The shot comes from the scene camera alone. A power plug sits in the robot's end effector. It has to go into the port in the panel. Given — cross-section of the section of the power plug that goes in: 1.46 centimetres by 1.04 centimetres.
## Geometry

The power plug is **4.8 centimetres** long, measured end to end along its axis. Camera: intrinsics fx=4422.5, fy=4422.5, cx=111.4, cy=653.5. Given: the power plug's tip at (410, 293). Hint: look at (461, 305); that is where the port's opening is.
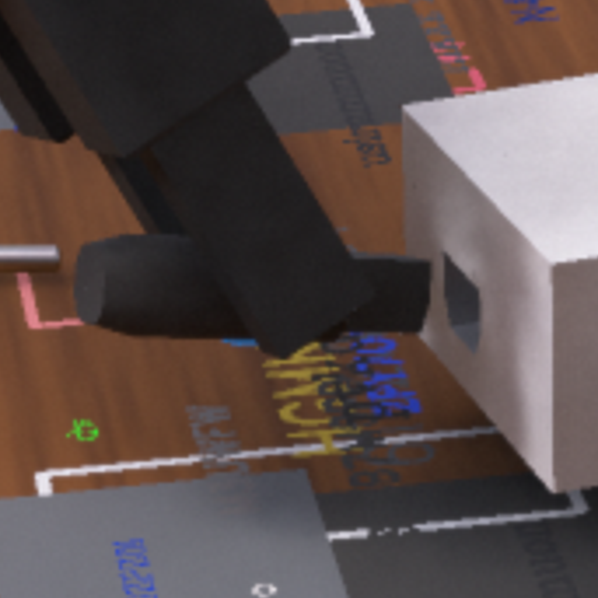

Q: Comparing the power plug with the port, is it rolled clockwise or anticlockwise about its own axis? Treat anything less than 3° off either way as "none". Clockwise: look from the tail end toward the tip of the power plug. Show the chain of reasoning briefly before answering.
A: Across its tip, its midline runs from (408, 330) to (413, 257)
Matched to the port, that would run from (404, 327) to (417, 259)
So it's rolled about 18° anticlockwise
Answer: anticlockwise
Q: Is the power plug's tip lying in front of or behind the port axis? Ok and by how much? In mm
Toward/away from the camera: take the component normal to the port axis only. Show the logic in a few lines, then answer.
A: Tip at (410, 293), port at (461, 305)
Gap along the axis ≈ 8.2 mm
Pushed straight in, it lands at (465, 284)
Its miss has a component of 7.1 px toward the viewer
Scale that way ≈ 2.13 px/mm
Offset = 7.1 / 2.13 = 3.3 mm
Answer: in front, 3.3 mm
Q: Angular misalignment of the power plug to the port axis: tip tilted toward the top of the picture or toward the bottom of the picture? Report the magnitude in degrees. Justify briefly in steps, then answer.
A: Tip at (410, 293)
30 mm back along its center line: (211, 287)
If it were straight, that would be at (208, 328)
The difference has a component of 39.5 px toward the top of the picture
At about 7.17 px/mm, that's 39.5 / 7.17 = 5.5 mm
Its tail end leans asin(5.5 / 30) = 11° that way, so its tip points toward the bottom of the picture
Answer: down, 11°
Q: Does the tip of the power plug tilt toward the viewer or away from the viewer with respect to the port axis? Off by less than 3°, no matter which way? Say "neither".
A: away
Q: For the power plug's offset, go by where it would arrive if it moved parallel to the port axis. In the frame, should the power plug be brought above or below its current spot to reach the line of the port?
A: Below
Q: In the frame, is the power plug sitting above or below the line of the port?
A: Above
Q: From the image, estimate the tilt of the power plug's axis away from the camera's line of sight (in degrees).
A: 68°
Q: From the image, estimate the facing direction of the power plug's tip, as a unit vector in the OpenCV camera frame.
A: [0.95, 0.00, 0.32]
